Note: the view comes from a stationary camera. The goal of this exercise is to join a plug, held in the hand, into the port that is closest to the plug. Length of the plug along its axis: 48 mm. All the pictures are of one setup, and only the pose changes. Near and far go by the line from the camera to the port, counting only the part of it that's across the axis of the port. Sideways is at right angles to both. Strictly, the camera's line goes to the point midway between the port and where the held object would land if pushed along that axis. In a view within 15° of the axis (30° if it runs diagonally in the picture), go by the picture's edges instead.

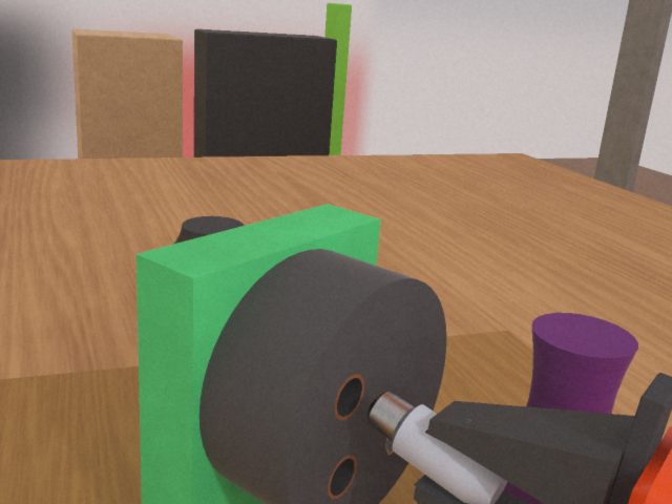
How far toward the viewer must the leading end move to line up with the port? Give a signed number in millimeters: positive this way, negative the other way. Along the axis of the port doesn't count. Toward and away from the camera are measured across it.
1.0
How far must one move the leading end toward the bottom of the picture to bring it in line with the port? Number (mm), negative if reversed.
1.4
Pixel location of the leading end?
(375, 405)

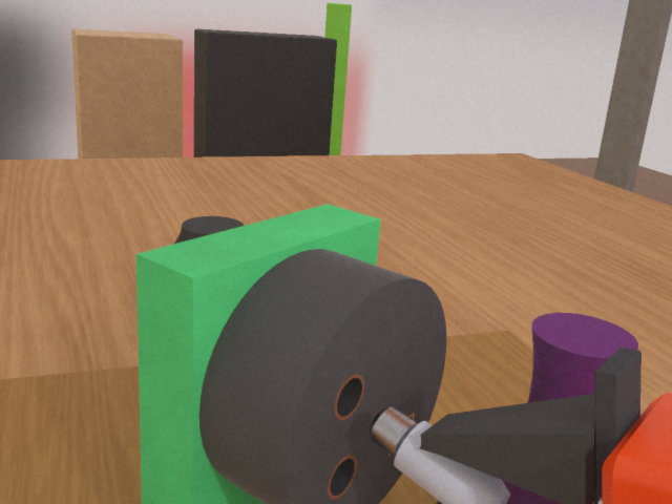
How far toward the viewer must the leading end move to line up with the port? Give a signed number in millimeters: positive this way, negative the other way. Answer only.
4.7
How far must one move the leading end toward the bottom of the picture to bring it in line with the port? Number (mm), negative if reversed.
-2.8
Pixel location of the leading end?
(378, 420)

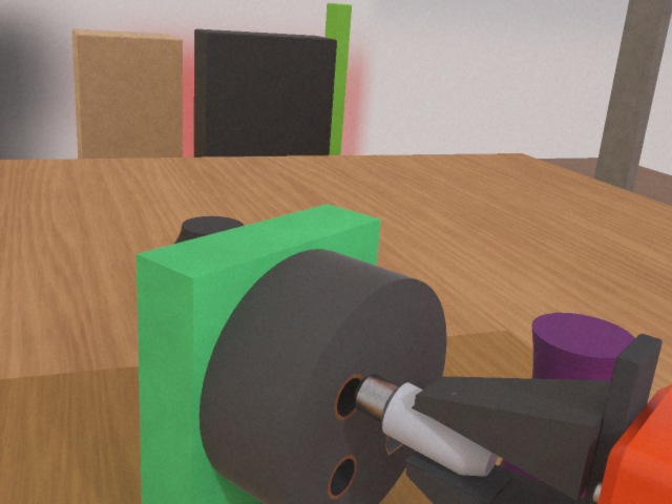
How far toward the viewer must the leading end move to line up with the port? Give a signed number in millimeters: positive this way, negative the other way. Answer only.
-5.2
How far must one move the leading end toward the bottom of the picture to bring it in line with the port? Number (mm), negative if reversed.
4.0
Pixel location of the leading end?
(361, 389)

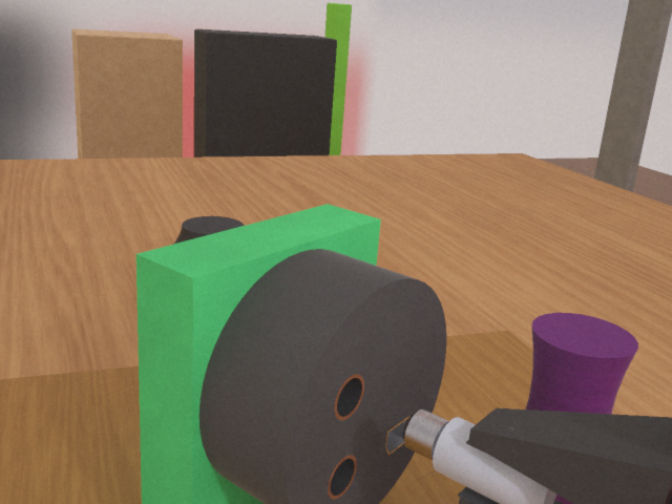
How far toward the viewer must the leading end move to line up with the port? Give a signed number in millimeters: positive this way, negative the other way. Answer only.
0.0
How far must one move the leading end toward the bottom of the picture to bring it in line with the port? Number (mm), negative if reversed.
0.0
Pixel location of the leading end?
(410, 426)

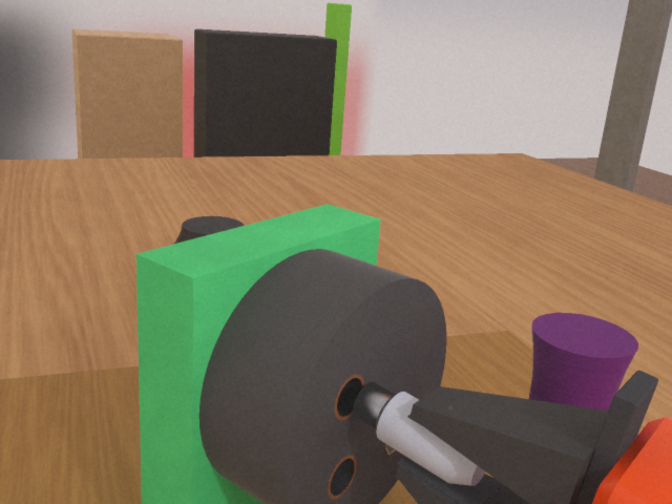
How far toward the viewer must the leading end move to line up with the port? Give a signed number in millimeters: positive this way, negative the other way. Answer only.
3.3
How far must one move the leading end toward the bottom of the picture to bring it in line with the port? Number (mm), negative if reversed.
1.8
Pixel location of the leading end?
(360, 396)

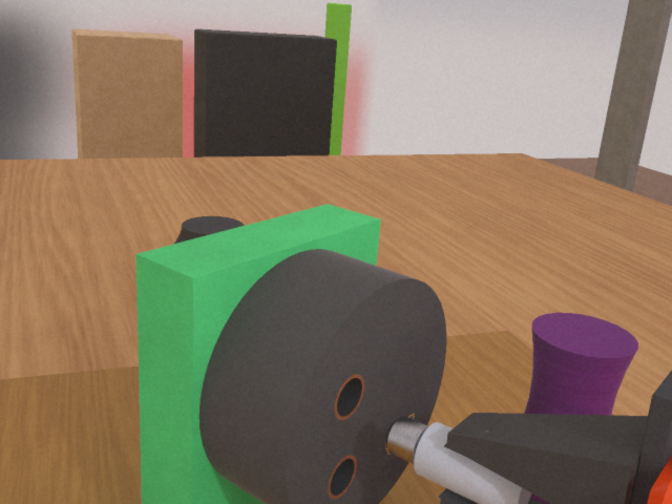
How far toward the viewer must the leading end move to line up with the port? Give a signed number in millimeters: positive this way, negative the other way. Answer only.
8.6
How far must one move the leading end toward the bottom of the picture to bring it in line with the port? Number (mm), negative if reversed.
-4.3
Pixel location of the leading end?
(393, 432)

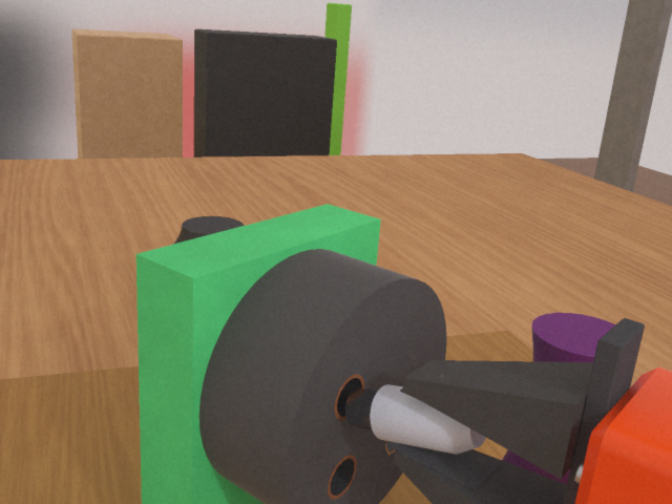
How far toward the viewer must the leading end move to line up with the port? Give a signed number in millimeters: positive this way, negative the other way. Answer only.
1.9
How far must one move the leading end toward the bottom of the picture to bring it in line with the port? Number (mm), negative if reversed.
-2.5
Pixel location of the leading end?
(352, 406)

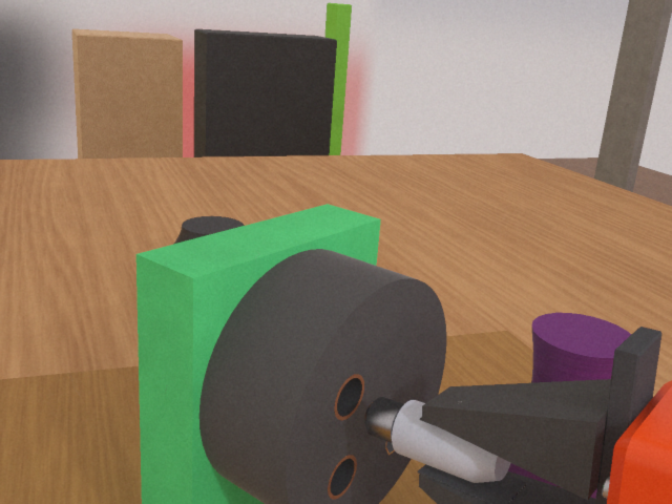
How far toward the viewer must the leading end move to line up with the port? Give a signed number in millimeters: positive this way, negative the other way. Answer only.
2.4
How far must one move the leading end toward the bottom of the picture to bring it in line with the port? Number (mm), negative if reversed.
-1.9
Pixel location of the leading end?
(372, 414)
